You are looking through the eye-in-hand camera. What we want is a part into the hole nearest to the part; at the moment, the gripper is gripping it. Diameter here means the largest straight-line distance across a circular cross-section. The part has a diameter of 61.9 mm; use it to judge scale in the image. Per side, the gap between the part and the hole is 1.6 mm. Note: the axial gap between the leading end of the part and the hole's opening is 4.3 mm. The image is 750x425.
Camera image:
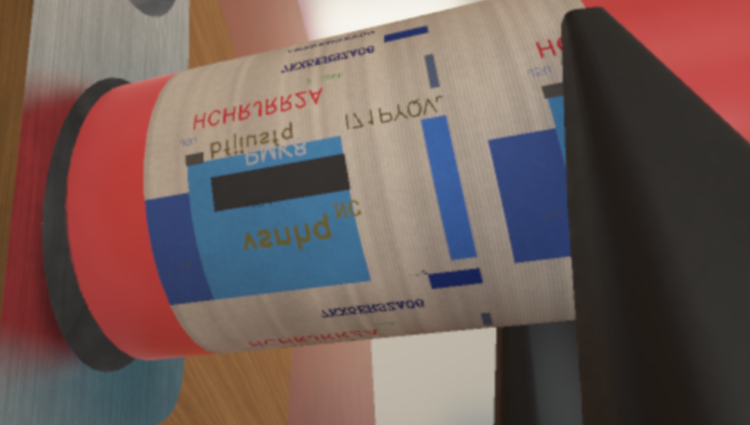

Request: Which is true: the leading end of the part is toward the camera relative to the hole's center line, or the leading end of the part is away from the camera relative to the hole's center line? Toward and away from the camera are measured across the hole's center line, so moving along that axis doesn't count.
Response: away
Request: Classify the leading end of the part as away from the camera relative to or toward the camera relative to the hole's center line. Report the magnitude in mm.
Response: away, 2 mm
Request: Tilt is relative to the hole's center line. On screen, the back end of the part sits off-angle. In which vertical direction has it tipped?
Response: Up
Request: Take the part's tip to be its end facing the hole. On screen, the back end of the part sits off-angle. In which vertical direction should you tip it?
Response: Down
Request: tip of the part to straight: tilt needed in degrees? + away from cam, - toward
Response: -6°
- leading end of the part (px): [146, 215]
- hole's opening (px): [125, 216]
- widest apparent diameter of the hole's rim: 294 px
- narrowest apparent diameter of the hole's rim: 135 px
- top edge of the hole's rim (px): [126, 80]
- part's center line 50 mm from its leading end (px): [353, 180]
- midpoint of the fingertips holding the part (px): [541, 109]
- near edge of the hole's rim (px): [42, 221]
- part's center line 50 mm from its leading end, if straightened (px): [359, 202]
